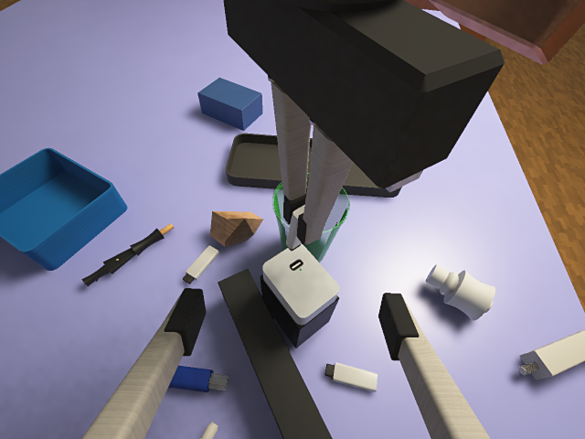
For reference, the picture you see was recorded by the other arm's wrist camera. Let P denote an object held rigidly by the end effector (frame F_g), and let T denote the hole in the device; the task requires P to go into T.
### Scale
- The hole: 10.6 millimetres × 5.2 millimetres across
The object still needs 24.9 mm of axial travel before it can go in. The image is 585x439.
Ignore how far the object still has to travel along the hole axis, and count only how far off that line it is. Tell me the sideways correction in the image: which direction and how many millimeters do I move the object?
Right, 3.0 mm
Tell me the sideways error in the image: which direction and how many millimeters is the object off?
Left, 3.0 mm
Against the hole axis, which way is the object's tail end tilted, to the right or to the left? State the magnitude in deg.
5° right
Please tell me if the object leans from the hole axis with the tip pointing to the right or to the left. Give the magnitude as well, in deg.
5° left
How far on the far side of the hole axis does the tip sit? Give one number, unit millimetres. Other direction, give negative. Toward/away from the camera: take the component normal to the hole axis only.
2.9
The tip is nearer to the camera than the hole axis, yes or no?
no
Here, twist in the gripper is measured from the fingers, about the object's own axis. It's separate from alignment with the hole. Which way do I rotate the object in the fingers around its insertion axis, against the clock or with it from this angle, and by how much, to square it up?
With the clock, 9°
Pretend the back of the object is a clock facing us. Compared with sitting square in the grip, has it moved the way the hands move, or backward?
It has moved backward, 9°.
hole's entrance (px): [296, 264]
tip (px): [294, 246]
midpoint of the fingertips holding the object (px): [302, 225]
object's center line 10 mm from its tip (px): [296, 239]
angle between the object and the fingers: 6°
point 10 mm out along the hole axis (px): [297, 259]
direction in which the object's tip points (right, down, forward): [-0.14, 0.57, 0.81]
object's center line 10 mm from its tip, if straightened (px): [295, 239]
